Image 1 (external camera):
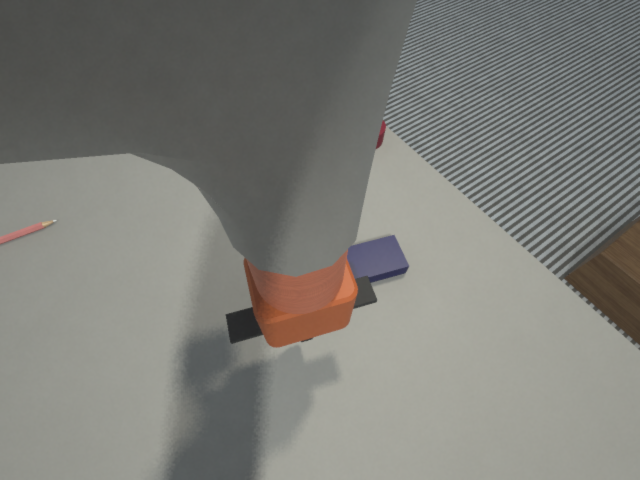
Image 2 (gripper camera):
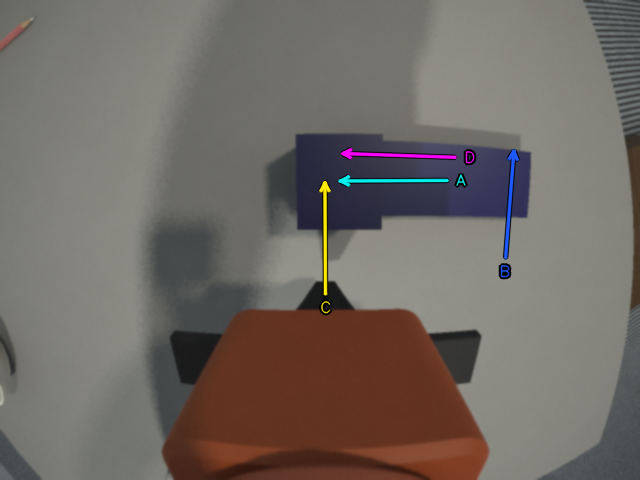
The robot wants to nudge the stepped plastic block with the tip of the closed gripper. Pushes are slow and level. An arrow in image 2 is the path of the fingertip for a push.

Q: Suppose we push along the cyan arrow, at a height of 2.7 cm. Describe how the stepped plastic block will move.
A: It slides along with almost no turn.
